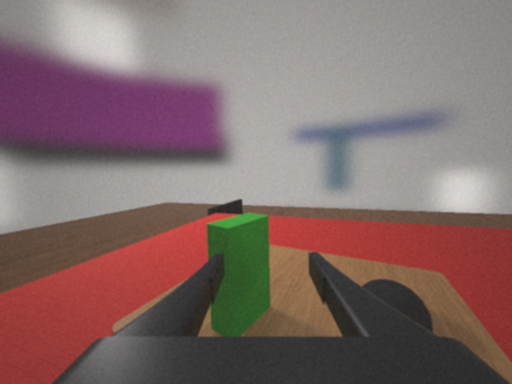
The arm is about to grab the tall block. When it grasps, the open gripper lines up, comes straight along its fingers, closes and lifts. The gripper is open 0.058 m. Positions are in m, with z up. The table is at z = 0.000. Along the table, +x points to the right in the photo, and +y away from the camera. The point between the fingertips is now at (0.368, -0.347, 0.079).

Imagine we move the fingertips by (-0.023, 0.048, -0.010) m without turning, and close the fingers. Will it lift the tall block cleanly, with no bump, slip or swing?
Yes.

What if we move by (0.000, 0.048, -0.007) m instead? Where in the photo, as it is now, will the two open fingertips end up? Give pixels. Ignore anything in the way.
(232, 246) and (294, 246)

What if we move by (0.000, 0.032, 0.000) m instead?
(230, 246) and (298, 245)

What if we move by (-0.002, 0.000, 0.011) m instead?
(220, 248) and (305, 247)

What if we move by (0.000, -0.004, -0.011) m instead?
(224, 281) and (310, 280)
